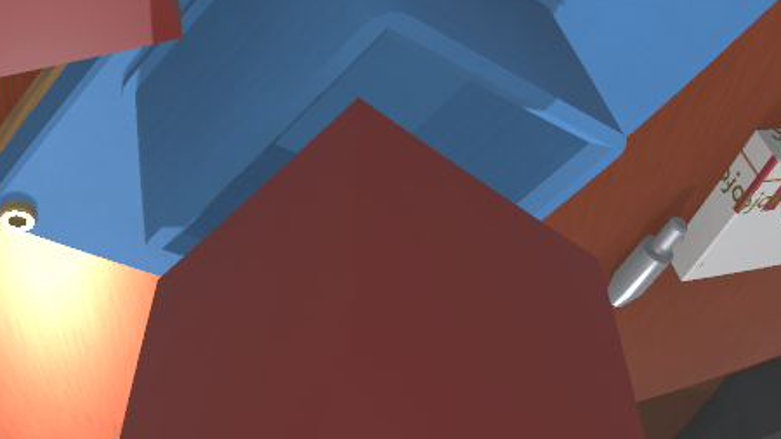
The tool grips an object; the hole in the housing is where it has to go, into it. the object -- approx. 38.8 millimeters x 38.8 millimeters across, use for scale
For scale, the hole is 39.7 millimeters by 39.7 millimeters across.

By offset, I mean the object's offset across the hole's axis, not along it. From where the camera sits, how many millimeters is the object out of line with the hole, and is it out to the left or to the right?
5 mm, to the left
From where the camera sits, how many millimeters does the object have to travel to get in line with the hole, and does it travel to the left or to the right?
5 mm, to the right
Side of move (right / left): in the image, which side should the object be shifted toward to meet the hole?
Right
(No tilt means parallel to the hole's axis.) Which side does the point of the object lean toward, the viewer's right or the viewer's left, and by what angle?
The viewer's right, 11°
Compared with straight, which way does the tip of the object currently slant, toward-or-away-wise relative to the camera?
Away from the camera
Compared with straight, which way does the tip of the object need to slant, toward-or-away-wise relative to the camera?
Toward the camera
